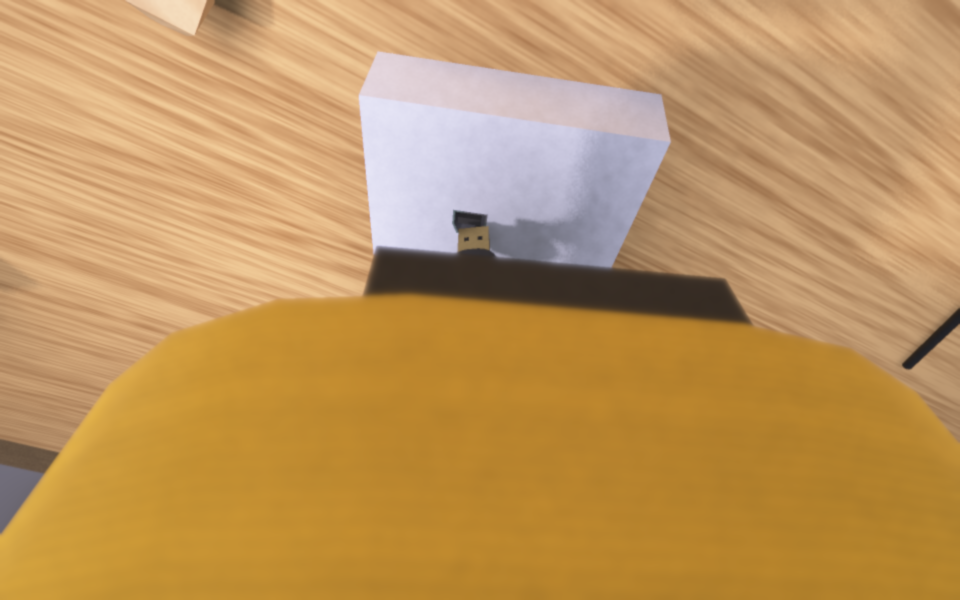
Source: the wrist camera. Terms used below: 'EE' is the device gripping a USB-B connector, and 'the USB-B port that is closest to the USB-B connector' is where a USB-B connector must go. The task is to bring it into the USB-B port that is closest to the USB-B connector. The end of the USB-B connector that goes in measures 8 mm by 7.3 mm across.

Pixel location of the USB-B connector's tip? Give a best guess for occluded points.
(474, 238)
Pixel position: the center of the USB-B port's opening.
(469, 223)
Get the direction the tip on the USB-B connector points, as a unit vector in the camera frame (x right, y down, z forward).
[0.00, -0.64, 0.77]
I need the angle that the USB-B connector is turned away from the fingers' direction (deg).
0°
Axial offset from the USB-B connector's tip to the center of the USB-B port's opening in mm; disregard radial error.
4.2 mm
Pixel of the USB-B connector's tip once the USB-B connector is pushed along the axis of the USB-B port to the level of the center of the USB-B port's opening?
(476, 227)
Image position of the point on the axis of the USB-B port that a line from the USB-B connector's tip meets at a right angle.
(467, 234)
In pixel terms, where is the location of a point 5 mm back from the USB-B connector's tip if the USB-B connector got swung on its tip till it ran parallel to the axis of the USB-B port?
(472, 252)
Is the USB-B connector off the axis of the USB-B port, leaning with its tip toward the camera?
No
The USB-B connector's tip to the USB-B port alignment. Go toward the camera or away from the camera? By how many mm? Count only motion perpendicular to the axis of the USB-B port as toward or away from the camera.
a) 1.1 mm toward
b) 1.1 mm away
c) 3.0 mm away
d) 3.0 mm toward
a
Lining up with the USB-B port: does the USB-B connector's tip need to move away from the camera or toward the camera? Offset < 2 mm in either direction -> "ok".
ok
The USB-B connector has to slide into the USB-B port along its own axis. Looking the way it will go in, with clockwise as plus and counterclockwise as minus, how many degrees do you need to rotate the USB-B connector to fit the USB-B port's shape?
+12°
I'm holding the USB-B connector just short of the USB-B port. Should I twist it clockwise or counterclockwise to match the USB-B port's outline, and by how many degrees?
Clockwise, 12 degrees.
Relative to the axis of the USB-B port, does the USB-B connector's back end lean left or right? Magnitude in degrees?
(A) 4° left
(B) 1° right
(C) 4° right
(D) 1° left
C
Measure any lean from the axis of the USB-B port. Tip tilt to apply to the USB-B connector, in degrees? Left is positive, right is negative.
-4°
